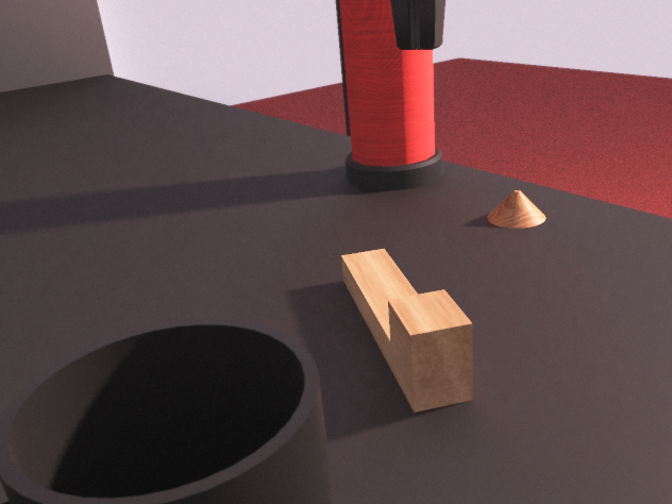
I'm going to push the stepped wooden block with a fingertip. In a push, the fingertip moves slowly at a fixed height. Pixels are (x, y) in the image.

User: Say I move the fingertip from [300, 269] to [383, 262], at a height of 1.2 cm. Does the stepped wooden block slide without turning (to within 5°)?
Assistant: No
